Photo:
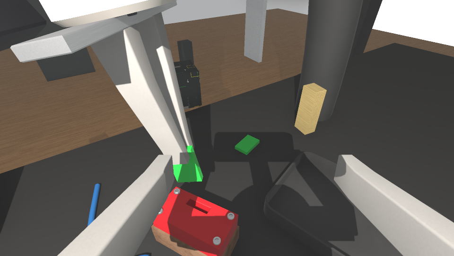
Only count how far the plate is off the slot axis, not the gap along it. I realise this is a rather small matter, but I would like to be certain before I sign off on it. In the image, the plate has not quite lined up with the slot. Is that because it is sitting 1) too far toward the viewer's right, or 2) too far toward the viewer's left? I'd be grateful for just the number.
2
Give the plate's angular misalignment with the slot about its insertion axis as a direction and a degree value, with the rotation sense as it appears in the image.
anticlockwise 21 deg
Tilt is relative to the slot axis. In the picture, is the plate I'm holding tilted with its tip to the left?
No
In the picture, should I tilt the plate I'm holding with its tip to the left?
Yes
